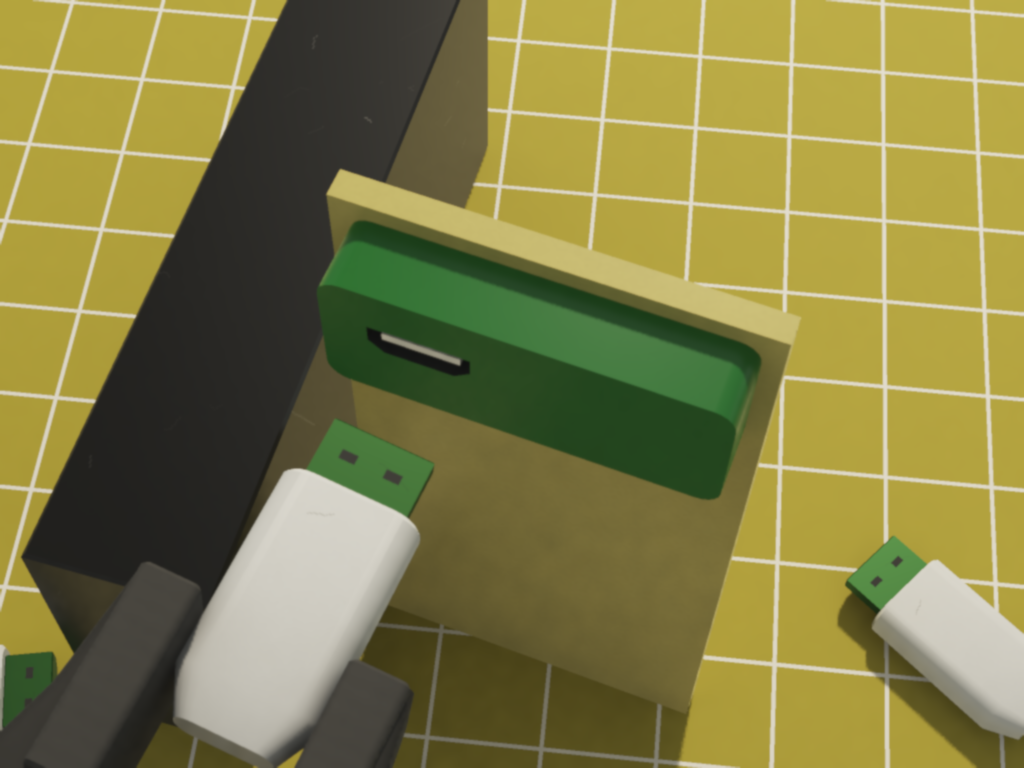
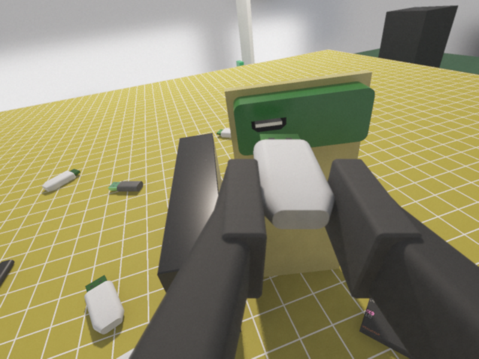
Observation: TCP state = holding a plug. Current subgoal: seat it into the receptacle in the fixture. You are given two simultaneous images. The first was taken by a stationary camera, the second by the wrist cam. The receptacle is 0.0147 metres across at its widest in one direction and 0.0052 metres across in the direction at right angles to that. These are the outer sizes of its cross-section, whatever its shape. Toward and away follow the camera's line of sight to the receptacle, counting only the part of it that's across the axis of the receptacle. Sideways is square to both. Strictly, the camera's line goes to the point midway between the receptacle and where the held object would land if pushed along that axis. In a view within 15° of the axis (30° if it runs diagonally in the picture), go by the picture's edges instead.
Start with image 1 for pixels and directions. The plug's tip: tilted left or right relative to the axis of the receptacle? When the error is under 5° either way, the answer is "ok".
ok

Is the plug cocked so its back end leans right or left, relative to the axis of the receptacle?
left

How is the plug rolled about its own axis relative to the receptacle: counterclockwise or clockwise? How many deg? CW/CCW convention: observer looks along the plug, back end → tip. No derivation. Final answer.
clockwise, 6.6°

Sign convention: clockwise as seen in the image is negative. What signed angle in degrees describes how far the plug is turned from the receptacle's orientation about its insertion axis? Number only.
-6.6

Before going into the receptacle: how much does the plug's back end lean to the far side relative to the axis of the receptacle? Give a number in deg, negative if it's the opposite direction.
0.9

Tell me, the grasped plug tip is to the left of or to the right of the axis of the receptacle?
right

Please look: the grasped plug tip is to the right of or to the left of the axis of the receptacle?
right

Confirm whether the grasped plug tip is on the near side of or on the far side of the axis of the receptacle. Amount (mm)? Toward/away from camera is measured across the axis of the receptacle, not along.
near side, 1 mm

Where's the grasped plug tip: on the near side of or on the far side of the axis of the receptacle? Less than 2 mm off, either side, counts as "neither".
neither
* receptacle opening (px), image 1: (418, 354)
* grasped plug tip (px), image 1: (384, 447)
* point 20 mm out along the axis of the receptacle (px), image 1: (357, 480)
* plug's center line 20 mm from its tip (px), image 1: (313, 578)
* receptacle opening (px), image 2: (269, 125)
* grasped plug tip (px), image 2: (278, 139)
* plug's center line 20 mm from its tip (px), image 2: (286, 167)
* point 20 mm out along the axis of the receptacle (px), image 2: (277, 146)
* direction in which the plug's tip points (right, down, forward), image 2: [0.00, -0.57, 0.82]
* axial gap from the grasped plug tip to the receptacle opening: 15 mm
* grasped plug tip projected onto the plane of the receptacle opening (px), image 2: (272, 124)
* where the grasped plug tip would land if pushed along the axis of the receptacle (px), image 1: (428, 356)

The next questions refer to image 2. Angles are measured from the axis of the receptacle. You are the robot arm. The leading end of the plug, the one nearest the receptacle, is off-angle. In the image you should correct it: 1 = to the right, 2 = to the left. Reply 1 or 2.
2
